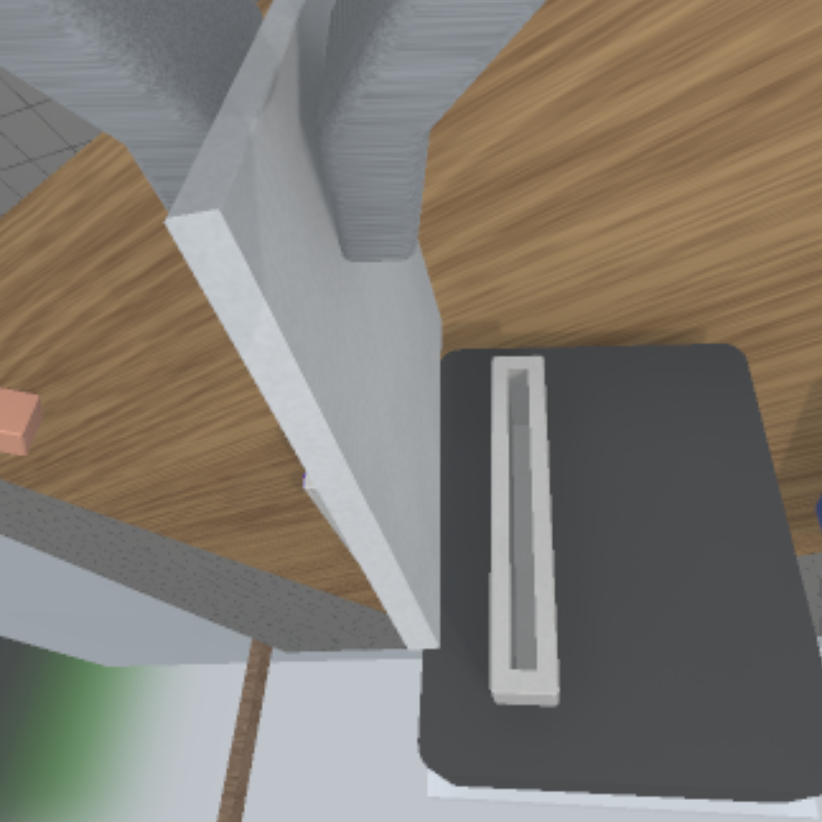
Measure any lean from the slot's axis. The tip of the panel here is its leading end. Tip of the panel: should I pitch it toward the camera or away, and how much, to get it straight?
Away, 11°
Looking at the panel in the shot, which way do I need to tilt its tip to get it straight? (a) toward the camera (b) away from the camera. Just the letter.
b
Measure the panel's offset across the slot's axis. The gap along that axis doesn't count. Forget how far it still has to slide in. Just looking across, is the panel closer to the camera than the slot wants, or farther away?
closer
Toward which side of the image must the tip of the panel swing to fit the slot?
Left
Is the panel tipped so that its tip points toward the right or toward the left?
Its tip points toward the right.
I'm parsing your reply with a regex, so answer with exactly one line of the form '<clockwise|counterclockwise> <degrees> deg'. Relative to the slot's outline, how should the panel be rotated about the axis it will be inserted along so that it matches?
clockwise 4 deg
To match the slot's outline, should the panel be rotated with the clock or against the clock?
with
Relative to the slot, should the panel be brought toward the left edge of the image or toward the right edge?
It should be brought toward the right edge.
